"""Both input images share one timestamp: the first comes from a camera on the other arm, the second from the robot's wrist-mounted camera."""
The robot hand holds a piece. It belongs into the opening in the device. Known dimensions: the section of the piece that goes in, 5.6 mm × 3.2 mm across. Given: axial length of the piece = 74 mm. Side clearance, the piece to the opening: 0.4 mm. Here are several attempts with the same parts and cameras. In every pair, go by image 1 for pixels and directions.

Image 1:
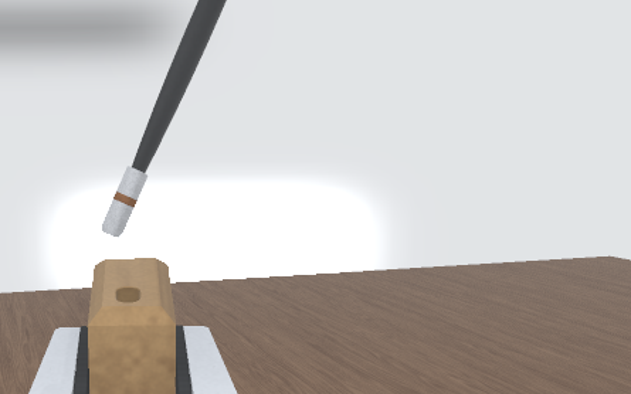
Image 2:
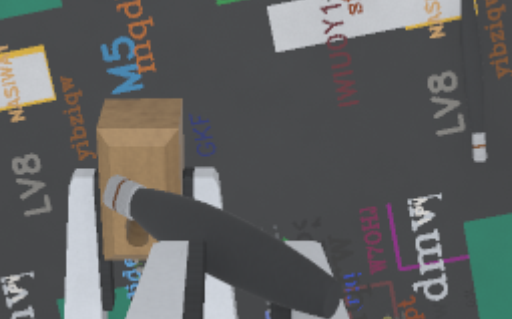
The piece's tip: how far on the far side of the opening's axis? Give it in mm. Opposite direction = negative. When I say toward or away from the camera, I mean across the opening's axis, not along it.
12
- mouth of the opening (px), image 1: (127, 294)
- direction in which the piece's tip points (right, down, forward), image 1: [-0.40, 0.91, 0.06]
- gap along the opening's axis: 7 mm

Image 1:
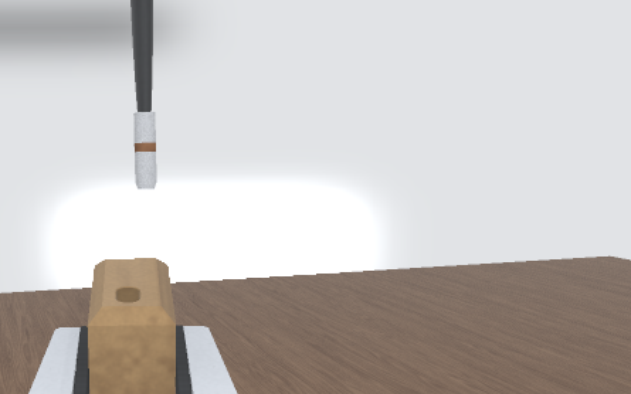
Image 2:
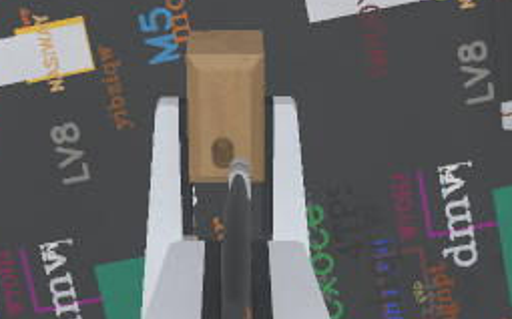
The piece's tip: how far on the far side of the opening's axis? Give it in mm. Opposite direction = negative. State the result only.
4
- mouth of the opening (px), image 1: (127, 294)
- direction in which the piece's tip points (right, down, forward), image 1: [0.02, 0.99, 0.12]
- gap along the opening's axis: 17 mm

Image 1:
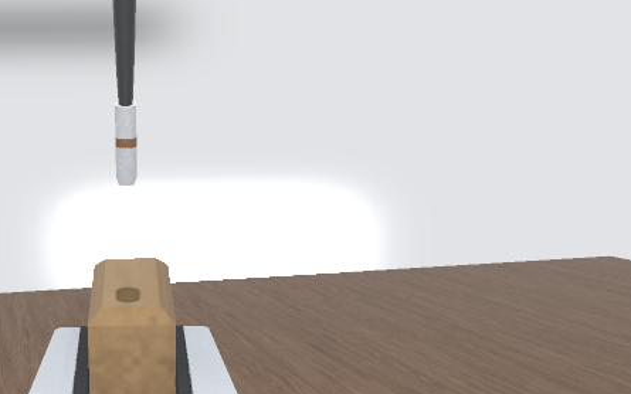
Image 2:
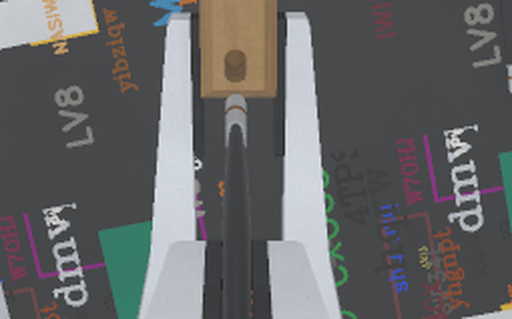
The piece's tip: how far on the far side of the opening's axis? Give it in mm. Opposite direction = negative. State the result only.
0
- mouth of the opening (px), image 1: (127, 294)
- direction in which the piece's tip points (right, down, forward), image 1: [0.01, 0.93, 0.36]
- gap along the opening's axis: 19 mm

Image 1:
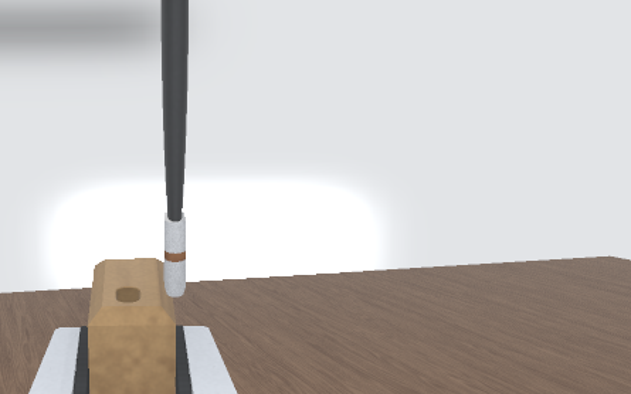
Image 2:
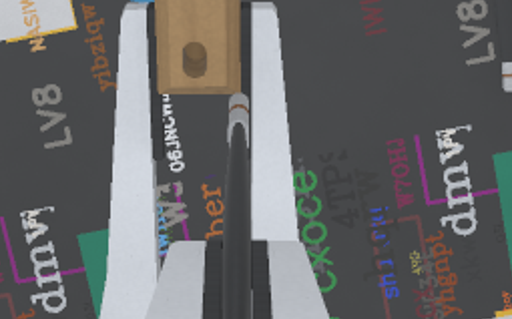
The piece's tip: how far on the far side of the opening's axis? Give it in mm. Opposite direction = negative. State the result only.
-7
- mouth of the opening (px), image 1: (127, 294)
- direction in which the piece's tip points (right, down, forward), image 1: [0.02, 0.93, 0.37]
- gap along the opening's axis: 4 mm
